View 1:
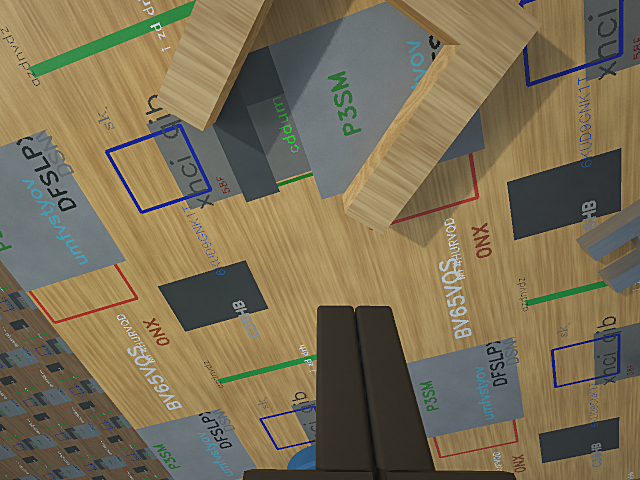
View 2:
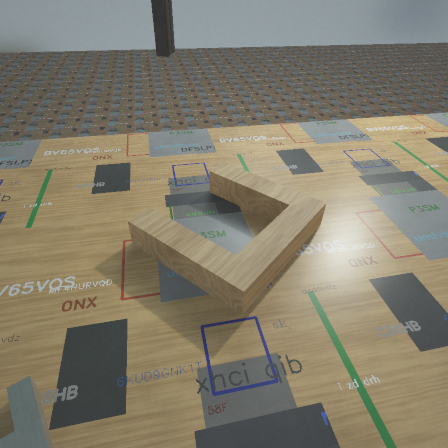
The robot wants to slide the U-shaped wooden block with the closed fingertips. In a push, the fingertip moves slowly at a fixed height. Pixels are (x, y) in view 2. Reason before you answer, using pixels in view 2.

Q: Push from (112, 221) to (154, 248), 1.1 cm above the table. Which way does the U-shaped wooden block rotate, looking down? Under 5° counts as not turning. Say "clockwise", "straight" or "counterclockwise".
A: Center of mass: (242, 228)
Looking along the push, its line passes 7.5 cm right of the center of mass.
Pushing on the right turns it counterclockwise.
Answer: counterclockwise
